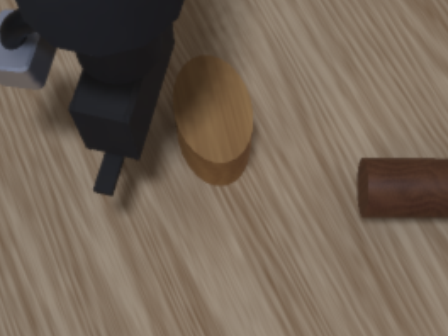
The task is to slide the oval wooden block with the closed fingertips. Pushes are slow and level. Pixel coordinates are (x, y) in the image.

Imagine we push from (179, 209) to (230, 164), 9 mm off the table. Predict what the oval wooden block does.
It slides, and turns counterclockwise by about 40° (seen from above).
